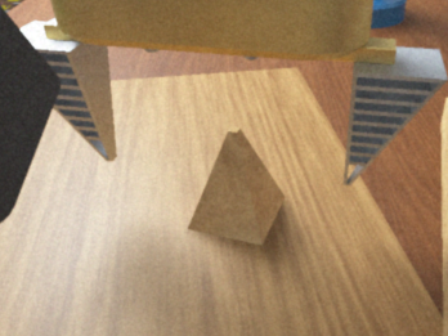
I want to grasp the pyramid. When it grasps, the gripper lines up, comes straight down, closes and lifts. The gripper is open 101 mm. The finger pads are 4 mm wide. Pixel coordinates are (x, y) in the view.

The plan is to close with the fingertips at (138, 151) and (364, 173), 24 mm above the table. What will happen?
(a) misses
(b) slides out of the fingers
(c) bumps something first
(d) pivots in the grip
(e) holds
e
